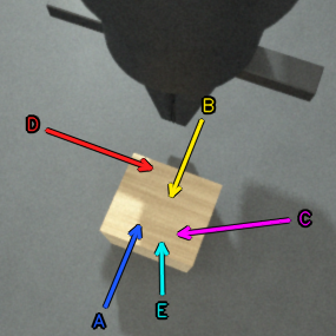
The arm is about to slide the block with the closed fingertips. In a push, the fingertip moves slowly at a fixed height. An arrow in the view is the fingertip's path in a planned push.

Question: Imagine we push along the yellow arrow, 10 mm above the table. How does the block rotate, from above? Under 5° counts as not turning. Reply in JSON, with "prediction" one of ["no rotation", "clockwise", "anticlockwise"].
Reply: {"prediction": "no rotation"}
